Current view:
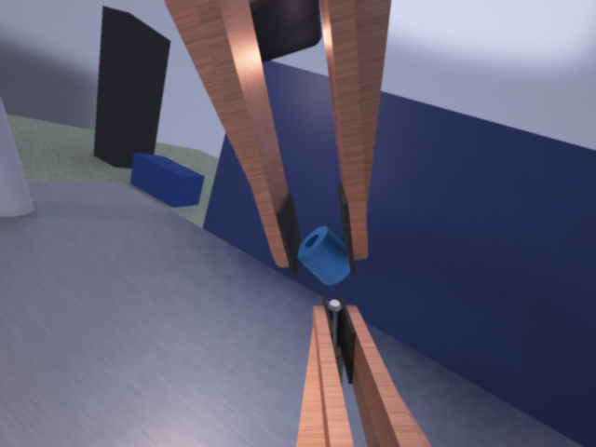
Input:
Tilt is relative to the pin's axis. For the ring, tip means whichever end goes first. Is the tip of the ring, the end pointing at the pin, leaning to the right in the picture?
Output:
Yes

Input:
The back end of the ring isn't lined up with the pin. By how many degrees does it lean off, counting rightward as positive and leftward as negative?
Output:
-42.7°

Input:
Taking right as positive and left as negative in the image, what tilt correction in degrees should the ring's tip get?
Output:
-42.7°

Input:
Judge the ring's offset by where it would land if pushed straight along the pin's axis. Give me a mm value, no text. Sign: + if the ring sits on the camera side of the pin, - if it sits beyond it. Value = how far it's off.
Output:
3

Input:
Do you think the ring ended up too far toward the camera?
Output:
Yes
